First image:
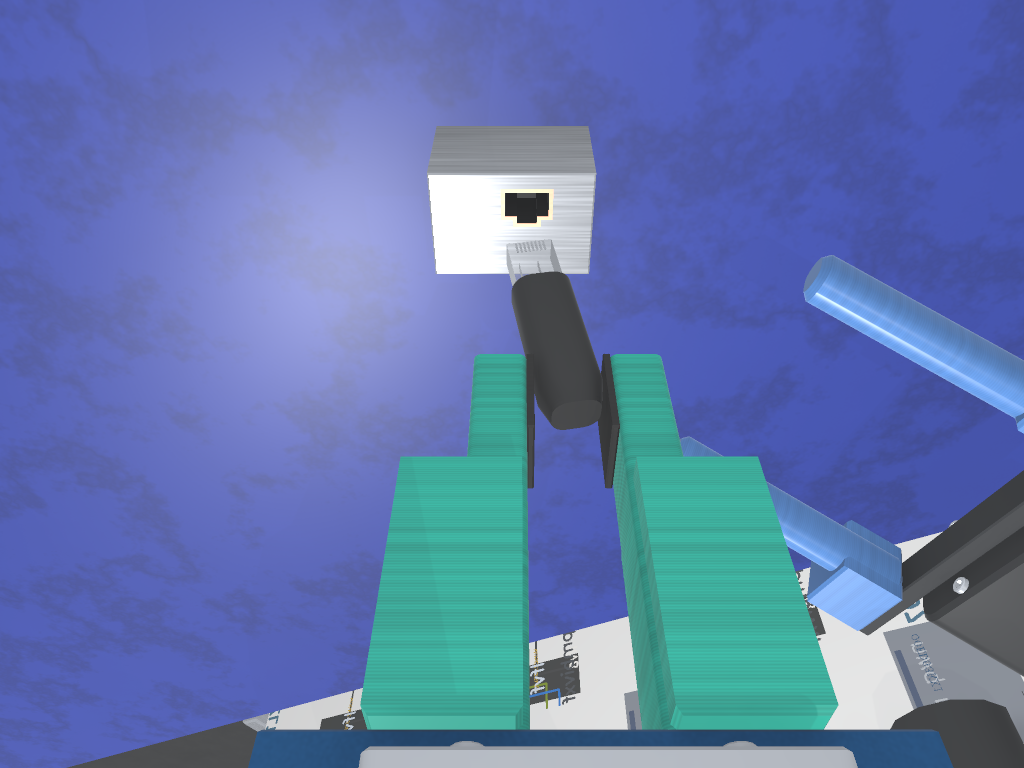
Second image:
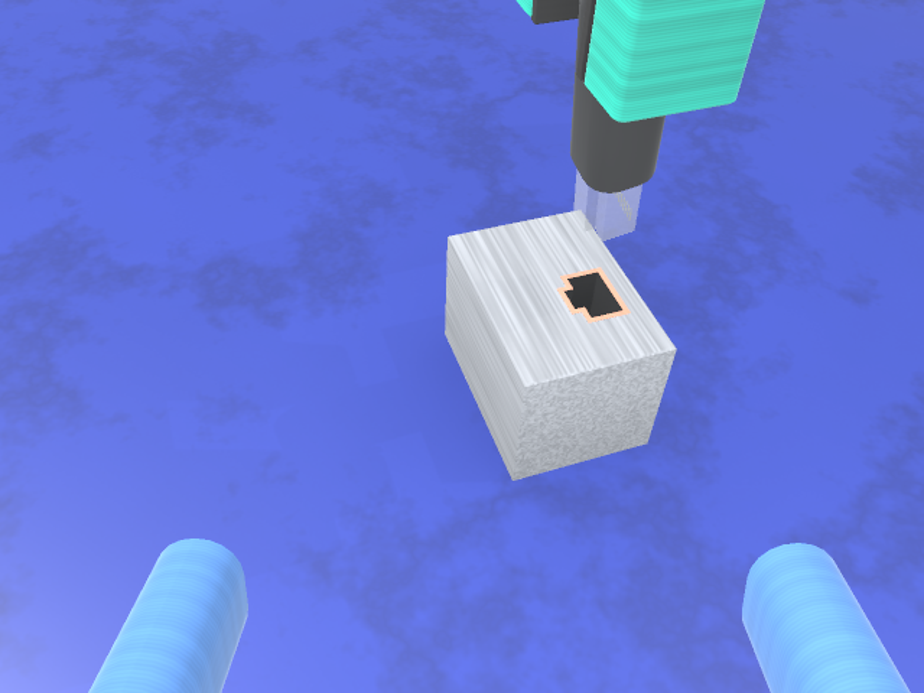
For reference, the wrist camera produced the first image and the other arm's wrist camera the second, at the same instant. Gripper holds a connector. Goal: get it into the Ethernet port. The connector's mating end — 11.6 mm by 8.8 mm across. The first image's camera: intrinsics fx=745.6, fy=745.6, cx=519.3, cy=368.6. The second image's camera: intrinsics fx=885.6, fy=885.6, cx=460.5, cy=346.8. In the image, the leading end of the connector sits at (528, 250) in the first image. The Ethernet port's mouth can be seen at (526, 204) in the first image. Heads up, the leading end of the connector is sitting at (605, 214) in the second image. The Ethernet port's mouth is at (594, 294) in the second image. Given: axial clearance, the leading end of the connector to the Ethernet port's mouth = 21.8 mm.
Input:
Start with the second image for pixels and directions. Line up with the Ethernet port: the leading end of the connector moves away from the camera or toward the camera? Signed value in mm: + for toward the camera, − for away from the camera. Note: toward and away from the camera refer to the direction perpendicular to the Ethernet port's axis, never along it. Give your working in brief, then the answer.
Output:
The second image: tip at (605, 214), Ethernet port at (594, 294)
The first image: tip at (528, 250), Ethernet port at (526, 204)
Let g be the gap along the axis, d the offset away from the second image's camera, and s the offset to the right in the second image
s ≈ -1.0 mm
In the second image it looks 15.4 mm out along the axis: 0.73 g + 0.68 d = 15.4
In the first image it looks 11.6 mm out along the axis: 0.48 g - 0.49 d - 0.73 s = 11.6
Solving: g = 21.8 mm, d = -0.8 mm
Answer: -0.8

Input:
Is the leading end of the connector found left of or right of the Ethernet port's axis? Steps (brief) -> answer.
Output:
Tip at (605, 214), Ethernet port at (594, 294)
Gap along the axis ≈ 21.8 mm
Pushed straight in, it lands at (589, 296)
Its miss has a component of 4.7 px left
Scale that way ≈ 4.83 px/mm
Offset = 4.7 / 4.83 = 1.0 mm
Answer: Left

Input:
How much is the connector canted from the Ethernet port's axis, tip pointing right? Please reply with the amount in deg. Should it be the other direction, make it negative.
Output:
+2

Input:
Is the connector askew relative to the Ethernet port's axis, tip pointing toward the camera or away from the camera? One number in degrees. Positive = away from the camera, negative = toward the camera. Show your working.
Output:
If it were straight, the connector would be seen about 52° from end-on
It's seen about 38° from end-on
Its rear end leans 52 - 38 = 14° toward the camera, so its tip points away from the camera
Answer: +14
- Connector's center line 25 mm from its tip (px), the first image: (548, 320)
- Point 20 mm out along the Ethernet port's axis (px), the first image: (527, 242)
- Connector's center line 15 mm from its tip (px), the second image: (612, 160)
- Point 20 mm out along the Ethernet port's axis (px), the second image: (609, 219)
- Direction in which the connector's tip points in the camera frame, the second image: [0.06, 0.49, 0.87]
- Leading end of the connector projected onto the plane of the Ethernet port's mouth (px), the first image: (527, 208)

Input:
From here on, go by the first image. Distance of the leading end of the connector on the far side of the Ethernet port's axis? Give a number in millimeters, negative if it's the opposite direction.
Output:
+1.3

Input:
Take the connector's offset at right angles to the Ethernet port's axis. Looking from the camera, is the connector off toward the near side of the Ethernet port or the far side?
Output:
Far side
